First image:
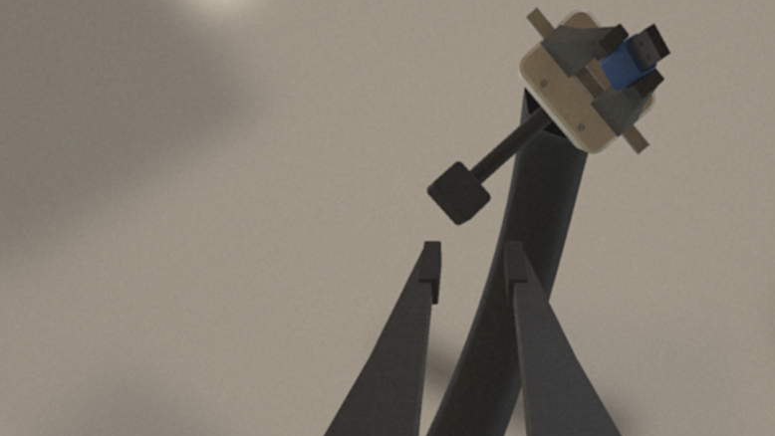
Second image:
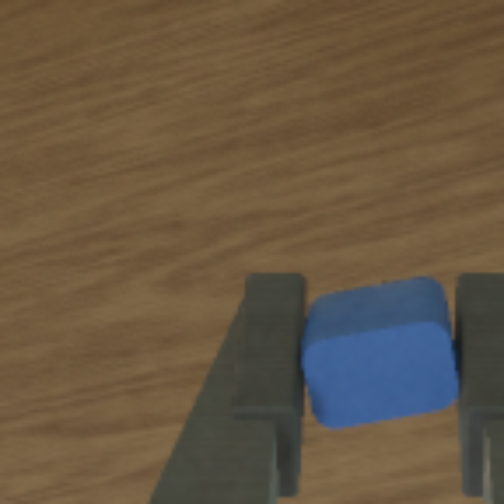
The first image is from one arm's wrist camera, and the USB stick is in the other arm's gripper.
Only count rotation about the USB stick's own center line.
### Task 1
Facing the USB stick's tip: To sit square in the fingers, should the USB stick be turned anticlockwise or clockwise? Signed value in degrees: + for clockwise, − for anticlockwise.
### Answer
-10.5
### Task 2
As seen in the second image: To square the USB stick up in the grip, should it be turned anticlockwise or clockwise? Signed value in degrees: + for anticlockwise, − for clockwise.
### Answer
-10.5
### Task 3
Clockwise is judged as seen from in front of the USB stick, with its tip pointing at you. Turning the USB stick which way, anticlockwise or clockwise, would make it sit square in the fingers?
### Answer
anticlockwise
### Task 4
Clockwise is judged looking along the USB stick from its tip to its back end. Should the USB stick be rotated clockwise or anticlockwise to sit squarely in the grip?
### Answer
anticlockwise
